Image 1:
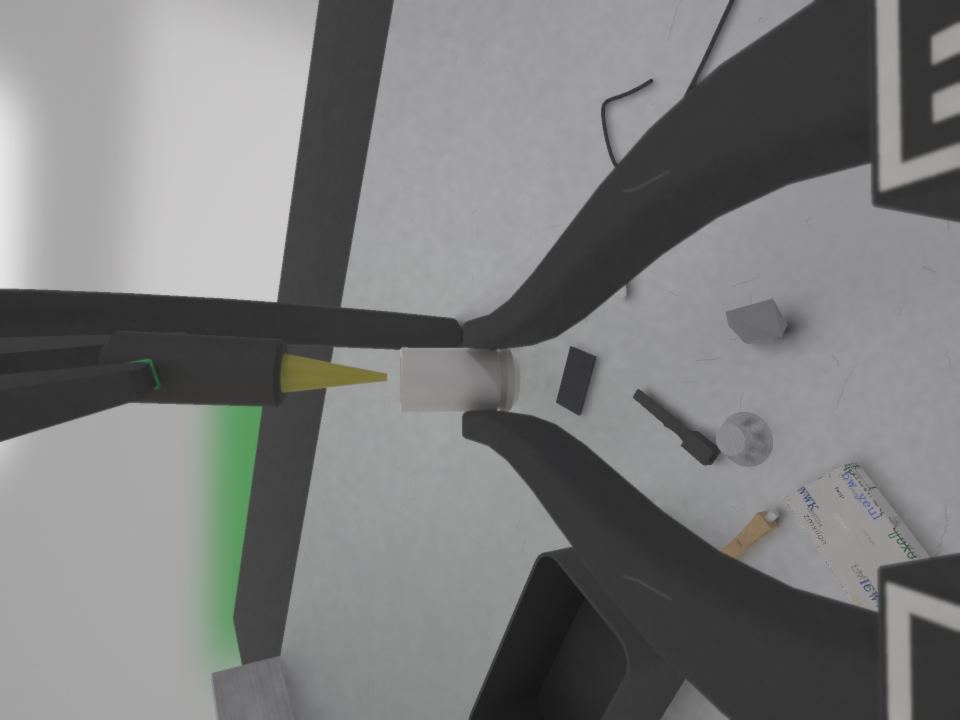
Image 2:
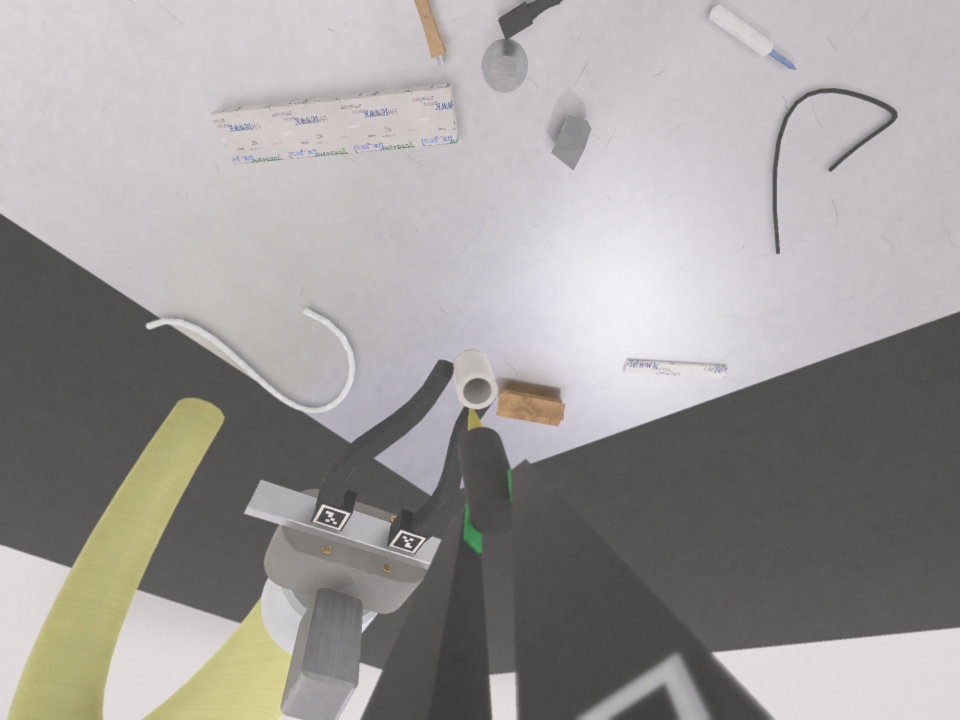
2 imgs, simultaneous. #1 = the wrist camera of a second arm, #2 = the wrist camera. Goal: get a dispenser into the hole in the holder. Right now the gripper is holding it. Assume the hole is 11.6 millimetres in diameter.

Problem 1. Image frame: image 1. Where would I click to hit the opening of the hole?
[400, 380]

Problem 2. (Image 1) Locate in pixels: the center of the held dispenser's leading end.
[387, 377]

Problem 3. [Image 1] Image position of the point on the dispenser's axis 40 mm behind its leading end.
[206, 370]

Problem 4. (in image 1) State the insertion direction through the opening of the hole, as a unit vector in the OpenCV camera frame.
[0.99, 0.00, 0.17]

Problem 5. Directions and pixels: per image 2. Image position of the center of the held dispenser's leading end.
[471, 410]

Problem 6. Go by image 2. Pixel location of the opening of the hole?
[477, 391]

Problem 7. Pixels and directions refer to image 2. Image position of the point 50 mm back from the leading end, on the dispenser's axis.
[492, 496]

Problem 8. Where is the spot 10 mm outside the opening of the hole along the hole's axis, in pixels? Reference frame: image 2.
[480, 402]

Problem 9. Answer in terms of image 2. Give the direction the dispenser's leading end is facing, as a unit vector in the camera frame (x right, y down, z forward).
[-0.14, -0.41, 0.90]

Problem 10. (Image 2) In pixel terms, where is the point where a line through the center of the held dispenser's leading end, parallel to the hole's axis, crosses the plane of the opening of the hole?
[470, 406]

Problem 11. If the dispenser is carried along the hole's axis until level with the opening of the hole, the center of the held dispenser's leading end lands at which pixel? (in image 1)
[400, 377]

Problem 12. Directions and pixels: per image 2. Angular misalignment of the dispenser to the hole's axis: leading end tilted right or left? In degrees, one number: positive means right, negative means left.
-1

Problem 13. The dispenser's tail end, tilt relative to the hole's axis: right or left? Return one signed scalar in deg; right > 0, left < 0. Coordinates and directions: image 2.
1

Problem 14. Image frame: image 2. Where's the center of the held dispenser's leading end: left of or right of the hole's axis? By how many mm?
left, 4 mm

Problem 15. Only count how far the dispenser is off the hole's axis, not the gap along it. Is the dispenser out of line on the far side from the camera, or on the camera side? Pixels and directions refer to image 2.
On the far side from the camera, 6 mm.

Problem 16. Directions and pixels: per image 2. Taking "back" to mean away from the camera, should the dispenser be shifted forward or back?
forward

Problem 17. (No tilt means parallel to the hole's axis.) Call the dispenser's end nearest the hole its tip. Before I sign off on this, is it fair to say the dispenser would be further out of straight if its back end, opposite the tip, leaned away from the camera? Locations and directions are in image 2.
Yes

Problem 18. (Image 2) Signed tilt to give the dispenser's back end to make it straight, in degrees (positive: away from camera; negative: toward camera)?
-3°
